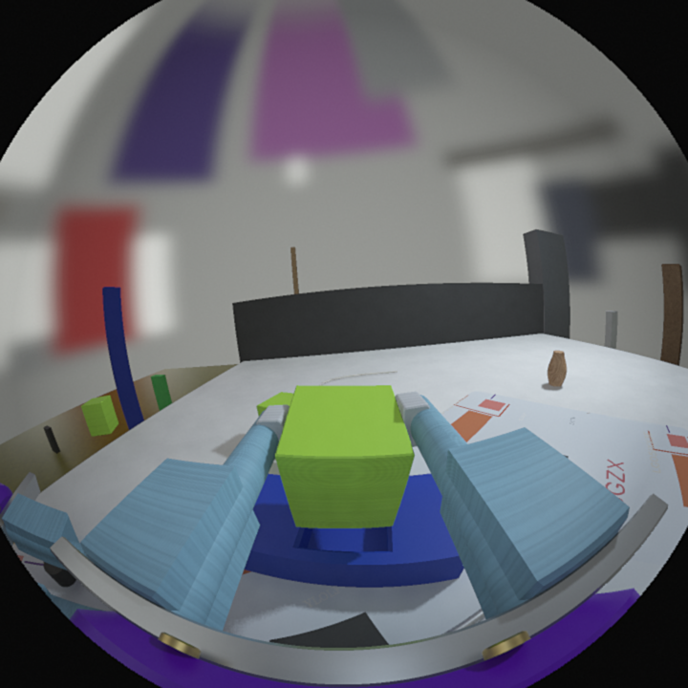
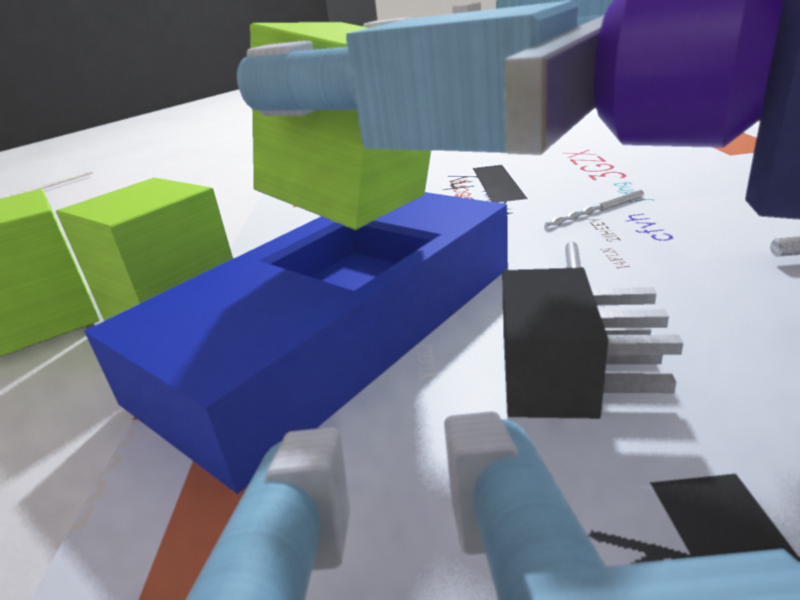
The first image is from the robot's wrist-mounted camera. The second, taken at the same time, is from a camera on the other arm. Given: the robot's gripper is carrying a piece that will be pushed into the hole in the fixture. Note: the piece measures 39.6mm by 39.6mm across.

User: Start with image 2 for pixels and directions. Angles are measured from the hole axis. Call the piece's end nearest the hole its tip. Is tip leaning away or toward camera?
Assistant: away
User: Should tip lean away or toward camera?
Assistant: toward
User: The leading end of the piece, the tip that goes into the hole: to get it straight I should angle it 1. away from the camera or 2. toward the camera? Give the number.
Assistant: 2
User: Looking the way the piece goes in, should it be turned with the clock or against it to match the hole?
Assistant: With it
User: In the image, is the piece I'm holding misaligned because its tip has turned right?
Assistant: No
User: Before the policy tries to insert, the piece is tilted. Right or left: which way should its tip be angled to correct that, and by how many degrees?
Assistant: Right, 13 degrees
